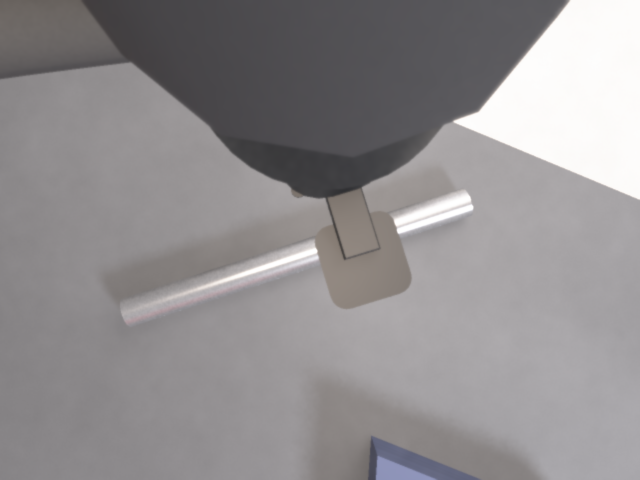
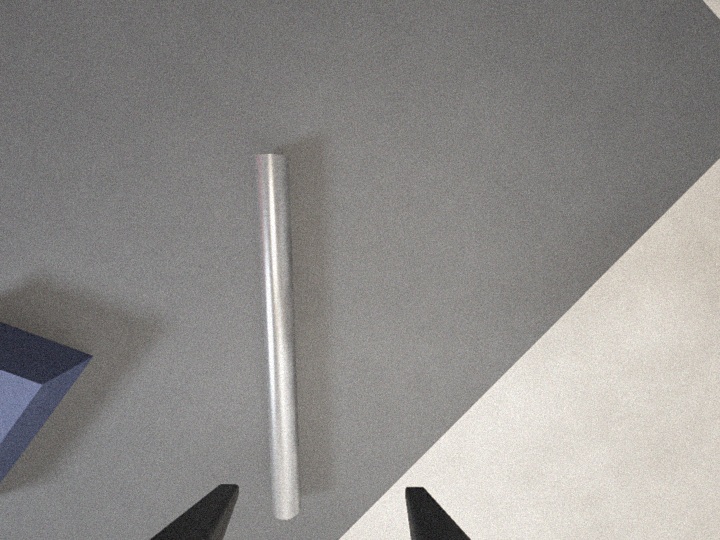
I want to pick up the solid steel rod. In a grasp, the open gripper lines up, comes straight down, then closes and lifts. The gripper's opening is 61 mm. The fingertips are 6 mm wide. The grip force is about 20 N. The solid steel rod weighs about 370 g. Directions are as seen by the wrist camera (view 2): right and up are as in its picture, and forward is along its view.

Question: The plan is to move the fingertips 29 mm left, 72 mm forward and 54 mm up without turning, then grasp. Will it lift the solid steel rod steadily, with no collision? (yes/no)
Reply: yes

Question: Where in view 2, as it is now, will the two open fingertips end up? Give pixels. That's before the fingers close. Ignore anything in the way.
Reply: (229, 317) and (337, 318)

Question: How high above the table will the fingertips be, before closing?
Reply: 5 mm

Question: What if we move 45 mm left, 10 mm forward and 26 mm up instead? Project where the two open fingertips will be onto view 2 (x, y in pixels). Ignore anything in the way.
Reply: (133, 407) and (288, 409)

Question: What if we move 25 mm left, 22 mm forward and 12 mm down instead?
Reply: (198, 486) and (340, 488)

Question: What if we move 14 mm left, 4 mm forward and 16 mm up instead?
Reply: (205, 442) and (367, 444)

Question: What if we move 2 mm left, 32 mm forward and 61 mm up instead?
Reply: (256, 313) and (391, 315)

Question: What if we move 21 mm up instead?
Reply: (238, 431) and (405, 434)

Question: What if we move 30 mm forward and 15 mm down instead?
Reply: (260, 482) and (396, 484)

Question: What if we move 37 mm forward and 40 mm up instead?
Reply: (265, 356) and (395, 358)
